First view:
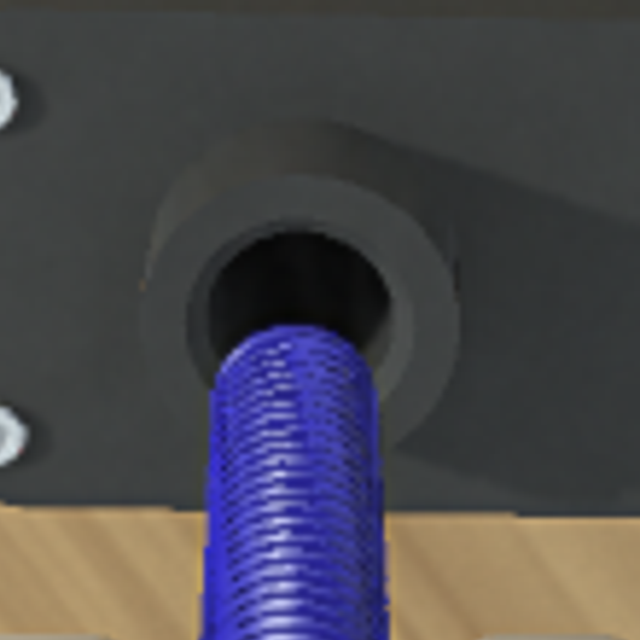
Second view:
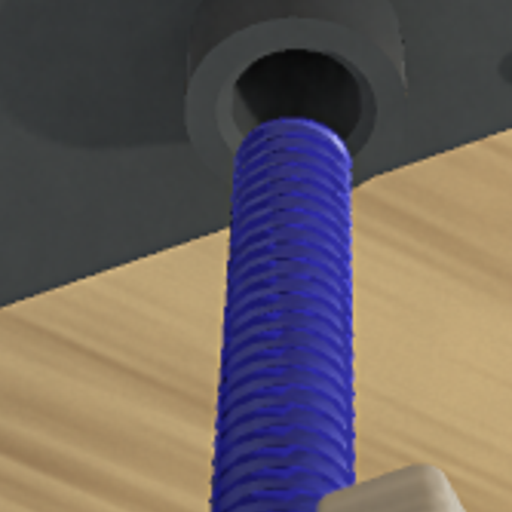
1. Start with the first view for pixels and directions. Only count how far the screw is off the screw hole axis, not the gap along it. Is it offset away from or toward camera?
Away
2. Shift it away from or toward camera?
Toward
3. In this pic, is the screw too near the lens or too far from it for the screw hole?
Too far
